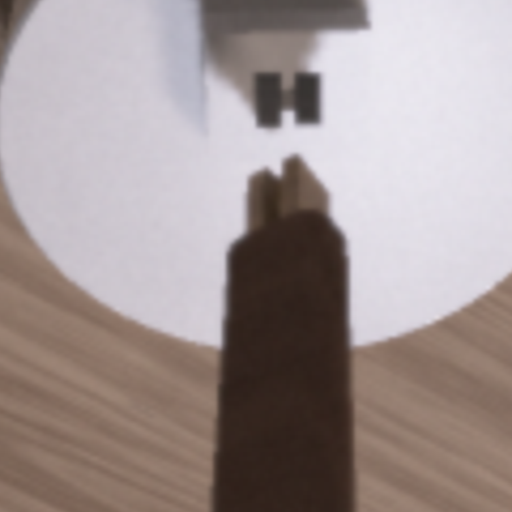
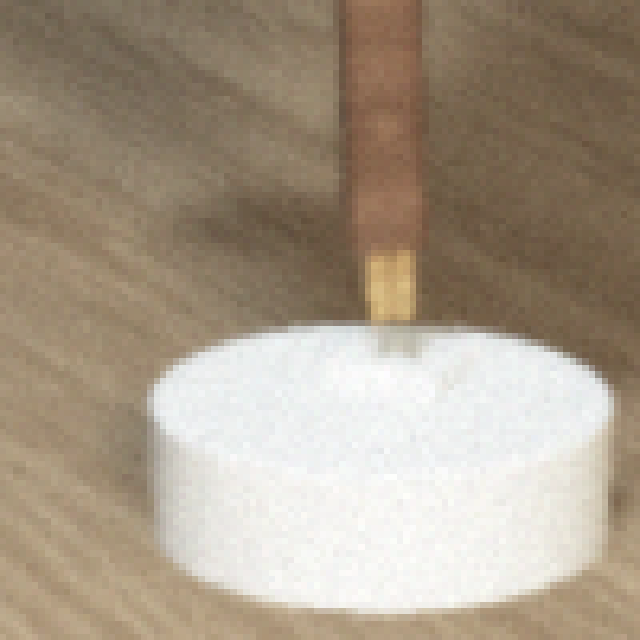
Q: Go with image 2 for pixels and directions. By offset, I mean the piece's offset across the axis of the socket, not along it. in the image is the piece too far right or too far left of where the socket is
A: too far left
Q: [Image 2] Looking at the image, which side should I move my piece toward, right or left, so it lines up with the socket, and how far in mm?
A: Right, 1.7 mm
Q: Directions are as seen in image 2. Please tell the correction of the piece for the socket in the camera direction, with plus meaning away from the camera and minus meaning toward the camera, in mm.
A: +3.8 mm
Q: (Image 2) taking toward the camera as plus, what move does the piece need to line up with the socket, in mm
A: -3.8 mm
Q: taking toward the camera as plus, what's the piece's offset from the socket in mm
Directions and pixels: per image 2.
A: +3.8 mm
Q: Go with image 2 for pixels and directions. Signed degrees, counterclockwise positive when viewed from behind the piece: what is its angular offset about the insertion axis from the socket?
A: +31
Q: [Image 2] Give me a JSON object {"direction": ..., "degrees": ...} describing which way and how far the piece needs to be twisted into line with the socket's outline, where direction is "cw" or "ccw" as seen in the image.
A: {"direction": "cw", "degrees": 31}
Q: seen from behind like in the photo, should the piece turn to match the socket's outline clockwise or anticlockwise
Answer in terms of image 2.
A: clockwise
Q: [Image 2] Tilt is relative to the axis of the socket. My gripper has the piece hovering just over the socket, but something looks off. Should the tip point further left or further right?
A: Further left.
